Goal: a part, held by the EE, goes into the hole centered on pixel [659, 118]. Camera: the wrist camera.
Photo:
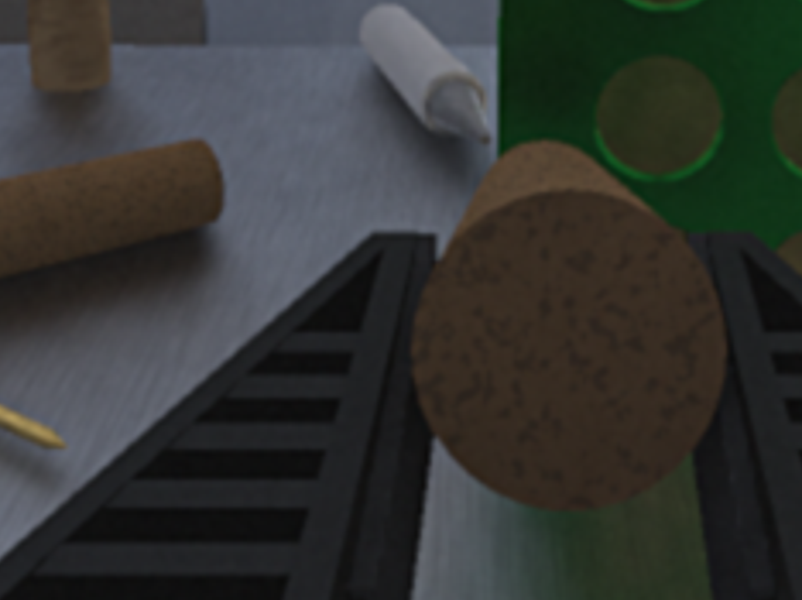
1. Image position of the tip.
(544, 211)
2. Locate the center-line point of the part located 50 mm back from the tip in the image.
(553, 259)
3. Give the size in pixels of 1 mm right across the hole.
7.2
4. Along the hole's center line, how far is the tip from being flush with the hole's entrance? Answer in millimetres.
28.6 mm
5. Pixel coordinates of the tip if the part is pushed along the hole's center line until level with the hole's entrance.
(545, 137)
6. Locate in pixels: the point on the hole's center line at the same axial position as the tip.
(678, 188)
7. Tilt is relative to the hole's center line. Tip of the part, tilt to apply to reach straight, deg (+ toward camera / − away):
16°
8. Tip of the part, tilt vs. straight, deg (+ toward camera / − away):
-16°
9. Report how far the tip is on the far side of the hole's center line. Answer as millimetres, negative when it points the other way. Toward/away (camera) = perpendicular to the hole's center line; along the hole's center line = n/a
0.8
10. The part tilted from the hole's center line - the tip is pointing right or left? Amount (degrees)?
Left, 3 deg
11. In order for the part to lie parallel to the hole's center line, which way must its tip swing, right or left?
Right
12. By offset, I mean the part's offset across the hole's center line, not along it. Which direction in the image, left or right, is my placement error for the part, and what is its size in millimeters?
Left, 16.1 mm
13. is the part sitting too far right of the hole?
no
